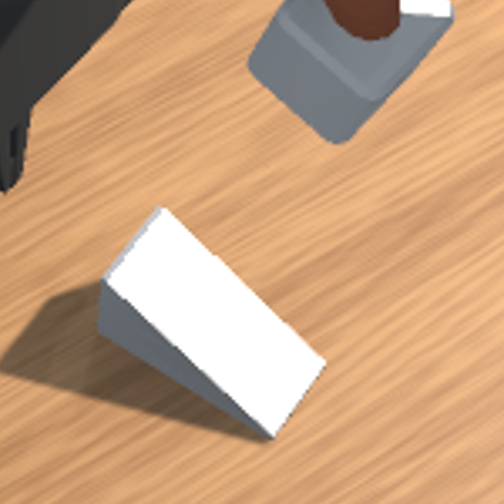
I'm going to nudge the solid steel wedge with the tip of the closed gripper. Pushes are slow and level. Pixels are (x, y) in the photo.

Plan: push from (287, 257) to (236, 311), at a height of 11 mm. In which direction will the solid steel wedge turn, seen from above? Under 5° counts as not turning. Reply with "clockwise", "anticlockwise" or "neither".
clockwise
